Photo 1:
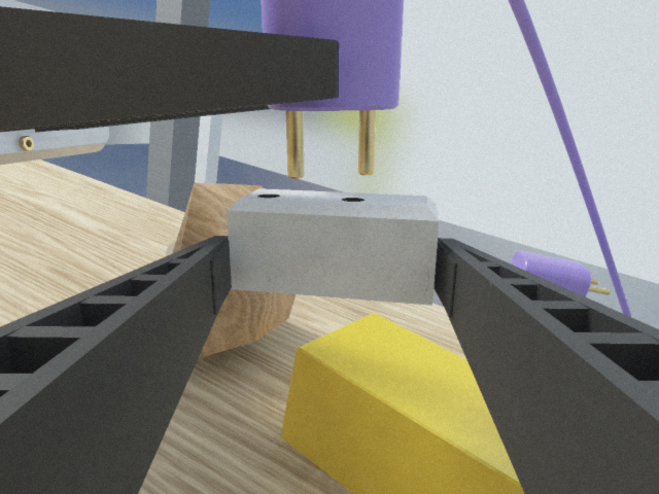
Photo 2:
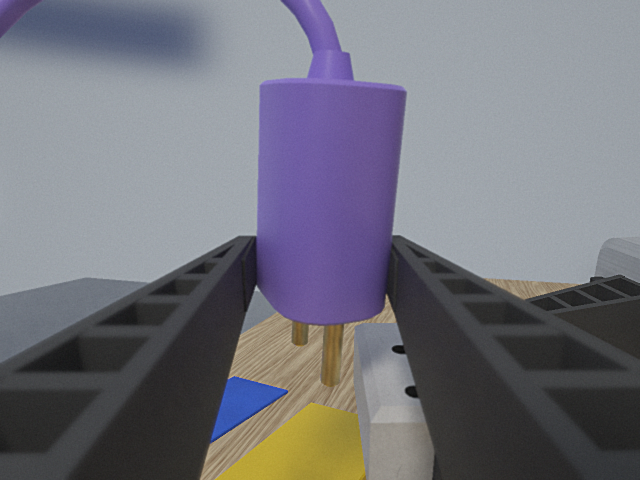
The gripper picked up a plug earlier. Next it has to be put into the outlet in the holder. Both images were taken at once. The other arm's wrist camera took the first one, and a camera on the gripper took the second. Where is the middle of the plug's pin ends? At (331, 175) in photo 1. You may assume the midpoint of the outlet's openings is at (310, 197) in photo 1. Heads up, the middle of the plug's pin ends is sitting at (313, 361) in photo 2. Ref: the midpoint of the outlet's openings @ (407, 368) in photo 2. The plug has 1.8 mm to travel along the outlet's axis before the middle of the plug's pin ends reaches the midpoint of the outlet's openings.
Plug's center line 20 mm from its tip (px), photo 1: (331, 96)
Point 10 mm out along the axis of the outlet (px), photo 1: (310, 151)
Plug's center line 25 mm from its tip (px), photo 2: (319, 263)
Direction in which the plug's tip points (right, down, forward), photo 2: [-0.06, 0.96, 0.28]
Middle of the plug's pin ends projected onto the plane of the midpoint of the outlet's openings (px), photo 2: (313, 367)
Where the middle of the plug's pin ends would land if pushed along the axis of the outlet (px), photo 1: (331, 182)
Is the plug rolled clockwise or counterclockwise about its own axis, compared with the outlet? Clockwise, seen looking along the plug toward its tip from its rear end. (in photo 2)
Counterclockwise
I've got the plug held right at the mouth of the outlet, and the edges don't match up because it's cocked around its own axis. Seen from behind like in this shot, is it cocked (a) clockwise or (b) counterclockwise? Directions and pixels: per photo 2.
b
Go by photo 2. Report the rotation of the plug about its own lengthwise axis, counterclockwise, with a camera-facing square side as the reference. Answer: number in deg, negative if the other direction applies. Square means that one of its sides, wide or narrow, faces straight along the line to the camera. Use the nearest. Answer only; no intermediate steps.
25
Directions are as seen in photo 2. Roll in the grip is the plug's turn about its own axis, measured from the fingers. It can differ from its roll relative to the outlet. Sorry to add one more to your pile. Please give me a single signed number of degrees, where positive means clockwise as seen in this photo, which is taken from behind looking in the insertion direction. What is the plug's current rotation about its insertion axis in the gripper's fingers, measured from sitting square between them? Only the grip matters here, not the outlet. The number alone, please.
-23
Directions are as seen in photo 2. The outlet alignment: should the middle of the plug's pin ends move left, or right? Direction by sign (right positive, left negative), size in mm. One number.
22.8
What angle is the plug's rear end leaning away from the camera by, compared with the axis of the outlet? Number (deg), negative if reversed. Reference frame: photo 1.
-3
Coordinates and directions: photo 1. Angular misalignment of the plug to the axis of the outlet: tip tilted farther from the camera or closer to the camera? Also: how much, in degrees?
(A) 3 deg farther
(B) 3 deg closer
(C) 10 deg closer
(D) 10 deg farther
A
